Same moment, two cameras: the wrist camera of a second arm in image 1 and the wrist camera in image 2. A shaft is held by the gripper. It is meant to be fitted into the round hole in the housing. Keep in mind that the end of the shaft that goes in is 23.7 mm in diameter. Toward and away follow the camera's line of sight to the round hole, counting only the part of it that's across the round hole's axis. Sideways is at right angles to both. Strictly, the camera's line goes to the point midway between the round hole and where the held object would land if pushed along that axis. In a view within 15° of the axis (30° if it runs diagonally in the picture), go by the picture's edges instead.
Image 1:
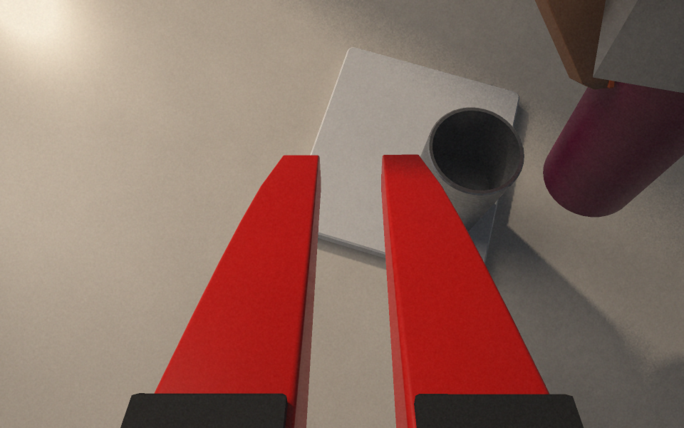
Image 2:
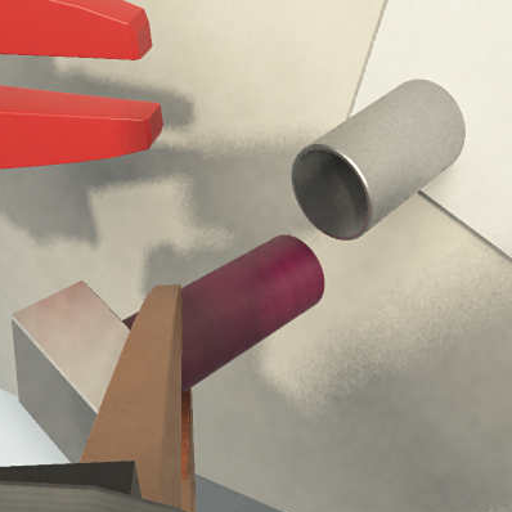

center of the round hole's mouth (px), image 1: [476, 149]
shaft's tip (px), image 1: [589, 175]
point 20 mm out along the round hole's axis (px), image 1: [499, 112]
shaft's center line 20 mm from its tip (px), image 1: [618, 140]
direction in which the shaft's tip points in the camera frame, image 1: [0.11, 0.34, 0.93]
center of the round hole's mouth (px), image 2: [329, 195]
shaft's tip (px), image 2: [293, 272]
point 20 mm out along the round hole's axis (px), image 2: [278, 231]
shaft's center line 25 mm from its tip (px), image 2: [235, 307]
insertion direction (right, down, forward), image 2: [0.70, -0.58, 0.42]
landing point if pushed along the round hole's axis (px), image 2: [303, 264]
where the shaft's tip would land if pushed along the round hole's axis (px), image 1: [581, 181]
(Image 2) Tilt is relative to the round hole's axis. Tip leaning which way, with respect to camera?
Away from the camera.
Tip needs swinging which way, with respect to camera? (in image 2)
Toward the camera.
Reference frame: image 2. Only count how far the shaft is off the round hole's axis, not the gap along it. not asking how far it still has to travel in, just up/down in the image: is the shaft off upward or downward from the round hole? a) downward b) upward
a
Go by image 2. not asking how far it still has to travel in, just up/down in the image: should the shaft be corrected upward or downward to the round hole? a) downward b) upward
b
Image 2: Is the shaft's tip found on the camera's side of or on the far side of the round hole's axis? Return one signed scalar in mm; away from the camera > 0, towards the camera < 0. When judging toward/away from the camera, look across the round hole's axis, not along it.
27.8
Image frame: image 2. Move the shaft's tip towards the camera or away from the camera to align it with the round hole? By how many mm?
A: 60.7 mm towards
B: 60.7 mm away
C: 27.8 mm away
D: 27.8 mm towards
D
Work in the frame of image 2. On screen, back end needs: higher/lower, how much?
Lower, 5°
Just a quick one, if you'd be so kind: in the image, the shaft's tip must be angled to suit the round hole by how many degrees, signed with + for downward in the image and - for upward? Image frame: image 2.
-5°
